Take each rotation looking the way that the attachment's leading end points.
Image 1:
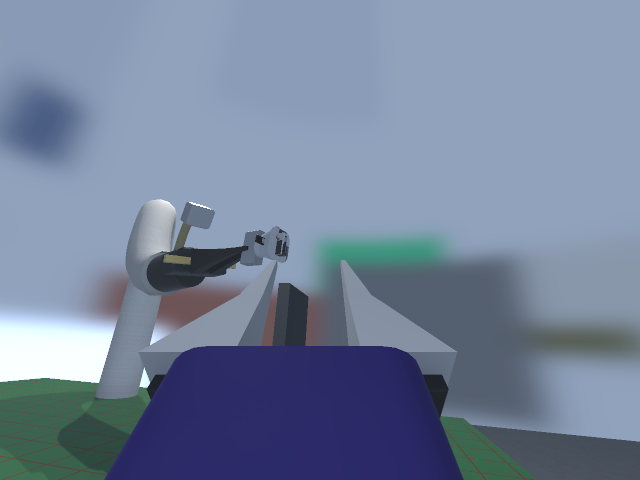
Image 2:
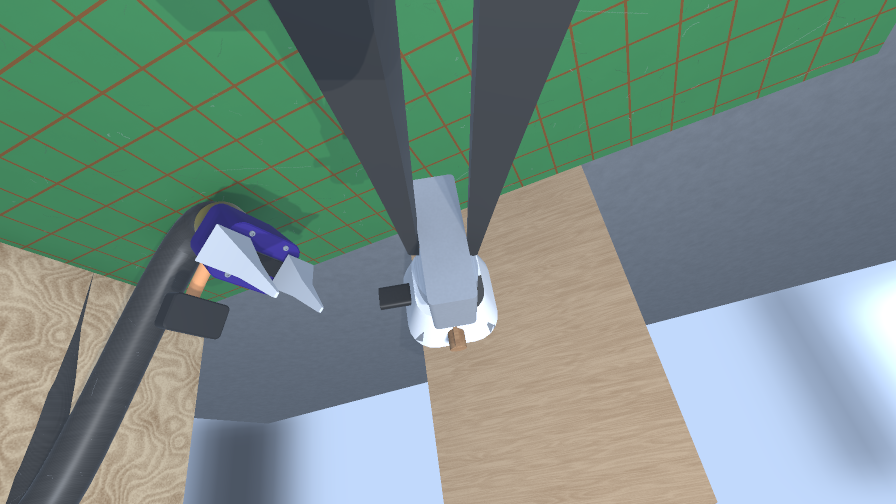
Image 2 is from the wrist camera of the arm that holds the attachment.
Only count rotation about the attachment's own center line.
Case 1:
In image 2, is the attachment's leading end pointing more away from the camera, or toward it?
away
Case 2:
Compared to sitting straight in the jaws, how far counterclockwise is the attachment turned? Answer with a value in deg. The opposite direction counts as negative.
+9.9
